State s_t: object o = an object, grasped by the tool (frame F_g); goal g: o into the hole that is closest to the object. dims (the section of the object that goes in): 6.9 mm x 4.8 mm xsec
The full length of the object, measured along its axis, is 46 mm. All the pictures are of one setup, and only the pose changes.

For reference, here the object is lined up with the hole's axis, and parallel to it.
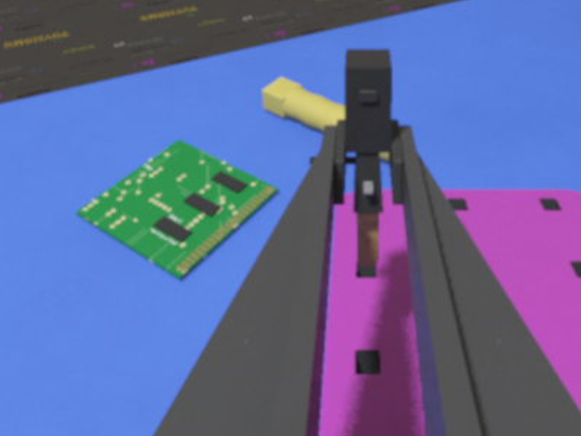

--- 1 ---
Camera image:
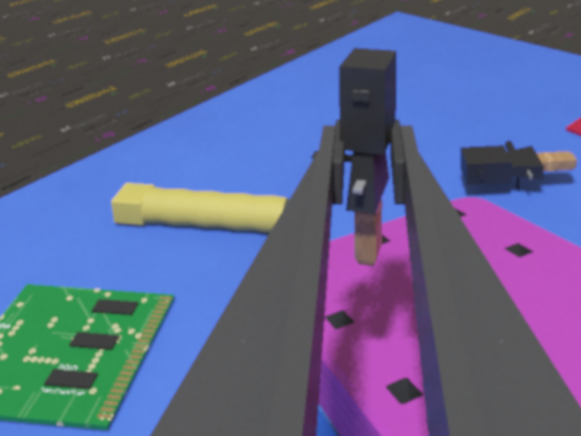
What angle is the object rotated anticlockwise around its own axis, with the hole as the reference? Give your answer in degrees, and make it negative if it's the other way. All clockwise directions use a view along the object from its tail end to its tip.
-39.3
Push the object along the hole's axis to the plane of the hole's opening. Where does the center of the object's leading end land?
x=385, y=389

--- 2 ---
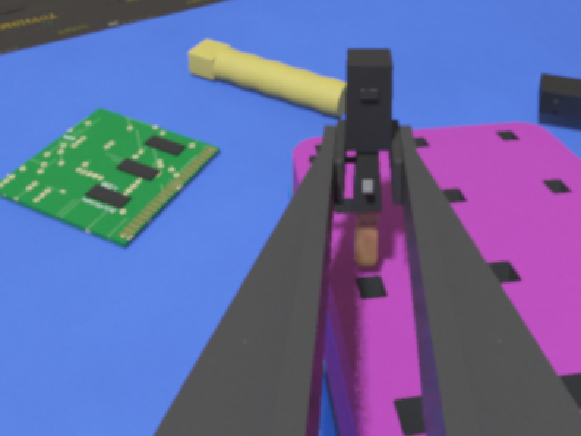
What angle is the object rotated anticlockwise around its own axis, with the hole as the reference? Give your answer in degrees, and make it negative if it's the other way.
-11.0
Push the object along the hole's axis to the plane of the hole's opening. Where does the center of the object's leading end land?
x=365, y=272

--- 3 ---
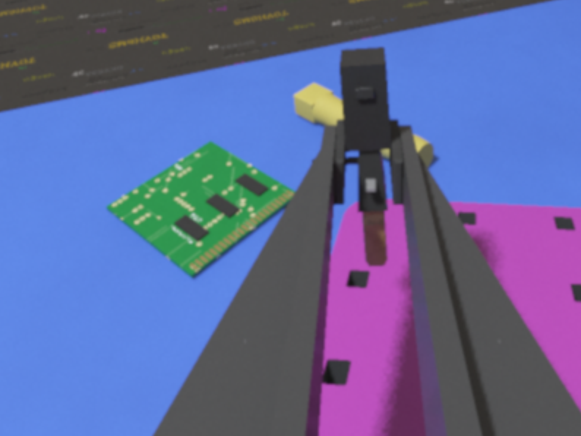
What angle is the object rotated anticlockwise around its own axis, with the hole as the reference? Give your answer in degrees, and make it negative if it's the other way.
7.8
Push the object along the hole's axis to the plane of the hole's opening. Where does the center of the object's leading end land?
x=378, y=371

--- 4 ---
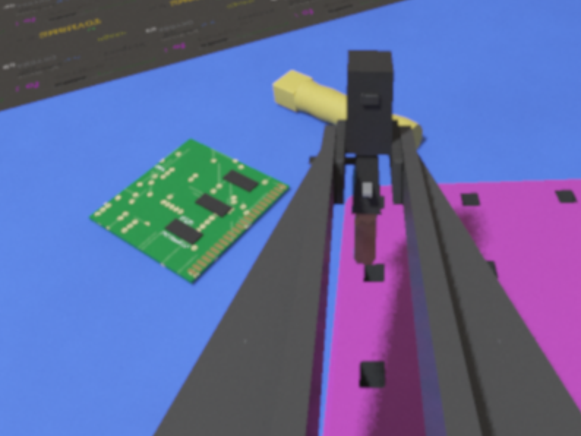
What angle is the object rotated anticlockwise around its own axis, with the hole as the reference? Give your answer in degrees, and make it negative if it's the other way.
1.8
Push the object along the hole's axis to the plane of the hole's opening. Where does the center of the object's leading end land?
x=370, y=353

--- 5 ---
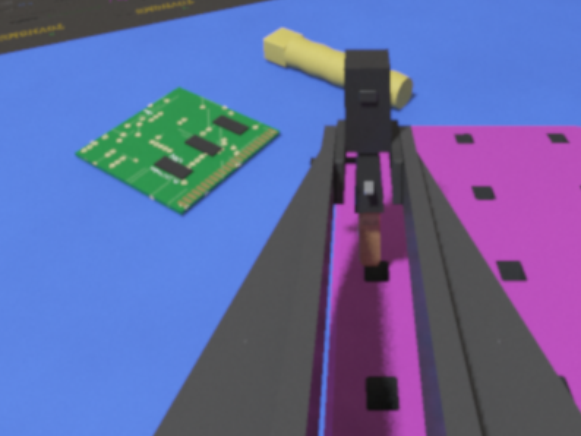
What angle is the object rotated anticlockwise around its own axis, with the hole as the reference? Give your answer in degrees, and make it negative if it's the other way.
-0.4
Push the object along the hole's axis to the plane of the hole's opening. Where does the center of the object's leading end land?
x=369, y=271

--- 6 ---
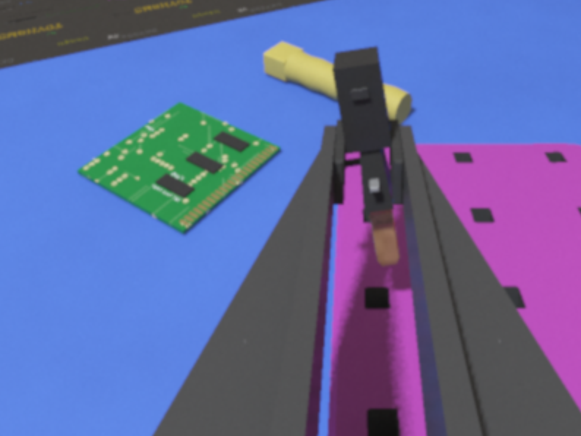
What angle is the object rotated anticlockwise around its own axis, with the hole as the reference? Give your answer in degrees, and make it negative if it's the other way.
-0.5
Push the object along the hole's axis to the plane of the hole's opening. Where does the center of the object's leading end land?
x=388, y=304

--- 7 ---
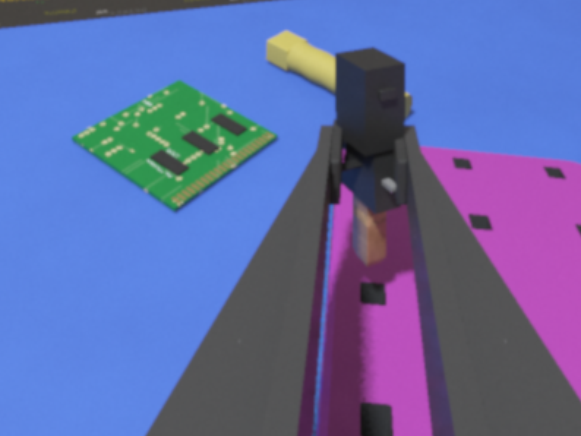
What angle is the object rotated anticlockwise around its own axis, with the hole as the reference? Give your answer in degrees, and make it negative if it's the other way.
28.8
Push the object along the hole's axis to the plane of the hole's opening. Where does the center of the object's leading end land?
x=365, y=293
